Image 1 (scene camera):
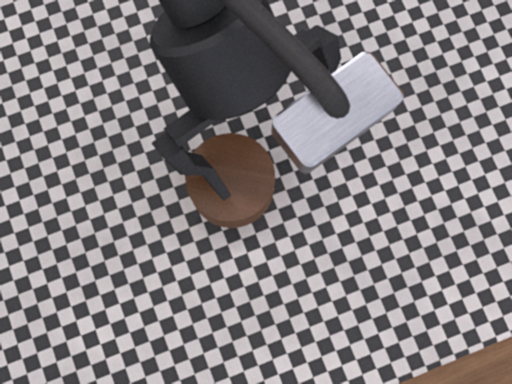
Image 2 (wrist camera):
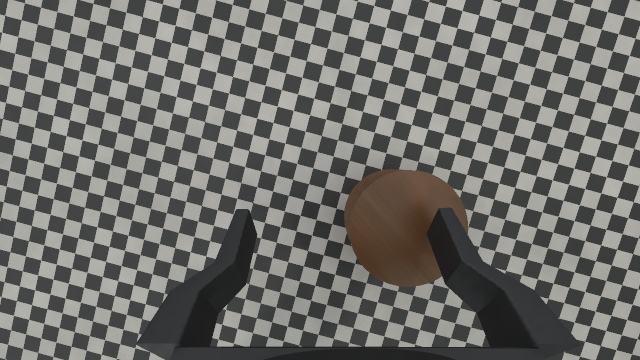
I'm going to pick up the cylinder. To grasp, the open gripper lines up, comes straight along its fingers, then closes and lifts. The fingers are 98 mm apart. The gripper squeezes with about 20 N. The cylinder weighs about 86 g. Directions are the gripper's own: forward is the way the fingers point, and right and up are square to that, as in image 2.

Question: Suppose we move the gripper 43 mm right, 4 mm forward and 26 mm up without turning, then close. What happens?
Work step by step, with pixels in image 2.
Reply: Open fingertips: (331, 183) and (534, 181)
Their height above the table: 61 mm
Way in: clear.
Between the pads: nothing. They close 21 mm short of it.
Answer: The fingers miss it, and close on air.

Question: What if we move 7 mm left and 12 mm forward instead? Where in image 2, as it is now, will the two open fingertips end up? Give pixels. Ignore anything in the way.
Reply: (246, 206) and (413, 204)

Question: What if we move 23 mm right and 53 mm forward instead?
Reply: (301, 162) and (440, 160)

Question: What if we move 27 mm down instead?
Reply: (262, 249) and (419, 248)

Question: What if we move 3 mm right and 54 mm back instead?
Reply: (234, 334) and (485, 335)

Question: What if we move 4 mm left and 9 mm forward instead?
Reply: (249, 210) and (419, 209)

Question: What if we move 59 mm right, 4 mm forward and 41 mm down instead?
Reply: (354, 254) and (501, 254)

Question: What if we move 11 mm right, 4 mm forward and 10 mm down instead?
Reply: (277, 227) and (444, 226)
